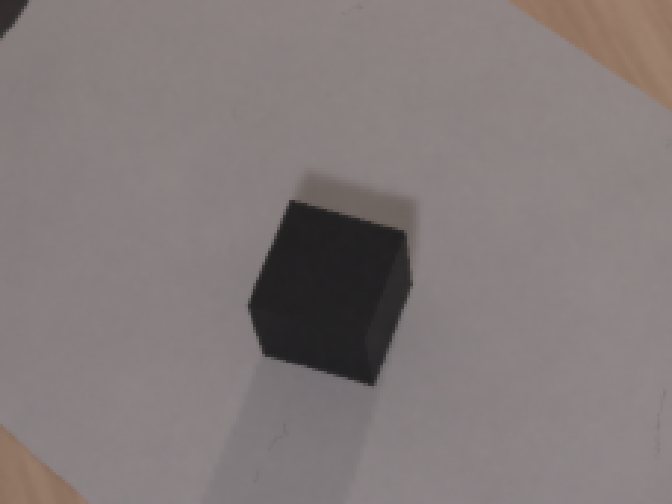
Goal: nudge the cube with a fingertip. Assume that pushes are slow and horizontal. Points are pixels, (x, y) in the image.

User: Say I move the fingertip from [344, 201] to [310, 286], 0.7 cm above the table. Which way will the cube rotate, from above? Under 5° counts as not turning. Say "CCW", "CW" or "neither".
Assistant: CCW
